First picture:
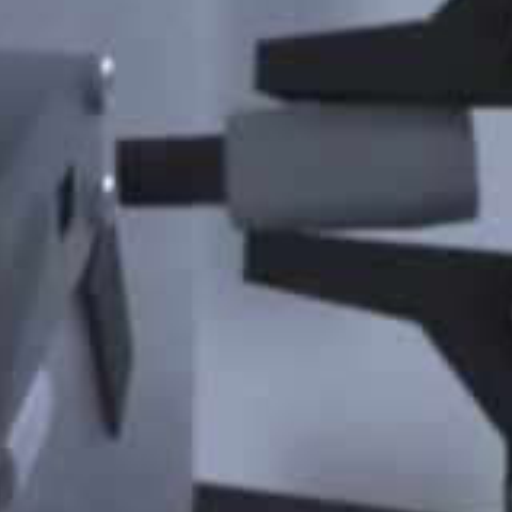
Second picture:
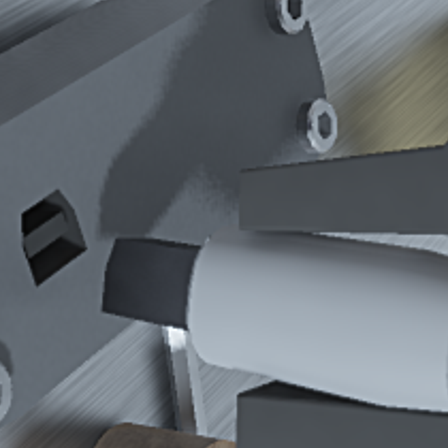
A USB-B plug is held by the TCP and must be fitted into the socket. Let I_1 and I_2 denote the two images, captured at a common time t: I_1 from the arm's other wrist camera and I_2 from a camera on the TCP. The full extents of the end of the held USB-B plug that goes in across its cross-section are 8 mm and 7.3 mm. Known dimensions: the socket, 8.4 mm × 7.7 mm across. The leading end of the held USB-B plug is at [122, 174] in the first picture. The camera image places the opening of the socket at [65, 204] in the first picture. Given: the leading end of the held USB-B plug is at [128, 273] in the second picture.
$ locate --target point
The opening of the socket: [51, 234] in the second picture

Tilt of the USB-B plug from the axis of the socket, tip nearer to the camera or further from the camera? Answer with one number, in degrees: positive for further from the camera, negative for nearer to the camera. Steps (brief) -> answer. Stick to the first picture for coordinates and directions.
If it were straight, the USB-B plug would be seen about 81° from end-on
It's seen about 78° from end-on
Its rear end leans 81 - 78 = 3° nearer to the camera, so its tip points further from the camera
So: 3
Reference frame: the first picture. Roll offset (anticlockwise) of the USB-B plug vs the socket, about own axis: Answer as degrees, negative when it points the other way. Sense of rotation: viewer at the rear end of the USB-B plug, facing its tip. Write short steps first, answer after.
Across its tip, its midline runs from [121, 141] to [123, 208]
Matched to the socket, that would run from [118, 144] to [126, 205]
So it's rolled about 27° clockwise
So: -27
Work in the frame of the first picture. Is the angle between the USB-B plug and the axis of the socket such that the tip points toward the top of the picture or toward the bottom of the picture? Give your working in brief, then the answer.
Tip at [122, 174]
30 mm back along its center line: [409, 165]
If it were straight, that would be at [408, 196]
The difference has a component of 30.4 px toward the top of the picture
At about 9.75 px/mm, that's 30.4 / 9.75 = 3.1 mm
Its rear end leans asin(3.1 / 30) = 6° that way, so its tip points toward the bottom of the picture
So: down
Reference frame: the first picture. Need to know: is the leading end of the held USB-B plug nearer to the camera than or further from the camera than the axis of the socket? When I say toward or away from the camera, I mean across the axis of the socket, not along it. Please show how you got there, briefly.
The first picture: tip at [122, 174], socket at [65, 204]
The second picture: tip at [128, 273], socket at [51, 234]
Let g be the gap along the axis, d the offset away from the first picture's camera, and s the offset downward in the first picture
s ≈ -3.8 mm
In the first picture it looks 6.0 mm out along the axis: 0.98 g + 0.22 d = 6.0
In the second picture it looks 7.8 mm out along the axis: 0.72 g - 0.7 d - 0.03 s = 7.8
Solving: g = 7.0 mm, d = -3.8 mm
So: nearer
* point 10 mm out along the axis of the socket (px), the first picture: [152, 211]
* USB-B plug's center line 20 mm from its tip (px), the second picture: [305, 307]
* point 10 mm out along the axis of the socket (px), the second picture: [125, 237]
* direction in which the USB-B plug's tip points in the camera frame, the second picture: [-0.73, -0.10, 0.68]
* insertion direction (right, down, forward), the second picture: [-0.70, 0.00, 0.72]
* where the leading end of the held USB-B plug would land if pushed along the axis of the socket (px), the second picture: [77, 270]
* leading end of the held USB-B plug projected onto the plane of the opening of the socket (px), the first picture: [60, 170]
